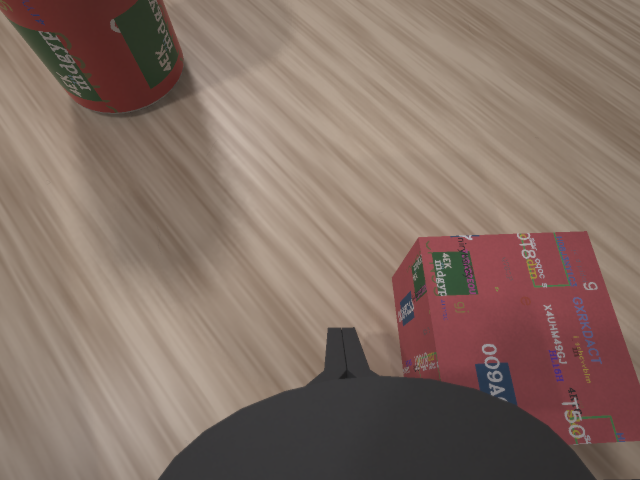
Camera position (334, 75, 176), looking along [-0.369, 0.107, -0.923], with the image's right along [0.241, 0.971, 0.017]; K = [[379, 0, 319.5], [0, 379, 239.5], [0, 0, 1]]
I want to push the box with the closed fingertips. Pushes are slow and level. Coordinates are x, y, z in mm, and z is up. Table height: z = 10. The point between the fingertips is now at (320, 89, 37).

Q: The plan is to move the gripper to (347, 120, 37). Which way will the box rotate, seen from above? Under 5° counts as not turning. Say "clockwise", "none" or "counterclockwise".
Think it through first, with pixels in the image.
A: The push goes from (340, 345) to (451, 402).
In the image, it goes mostly right.
The center of mass is at (493, 339). Projected to the push's height, it's at (497, 338).
The push's line passes below the center of mass.
Pushing right, below the center of mass, turns it counterclockwise.
Answer: counterclockwise

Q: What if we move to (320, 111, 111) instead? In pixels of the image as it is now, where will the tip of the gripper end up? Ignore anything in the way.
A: (488, 263)

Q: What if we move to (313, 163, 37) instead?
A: (522, 279)
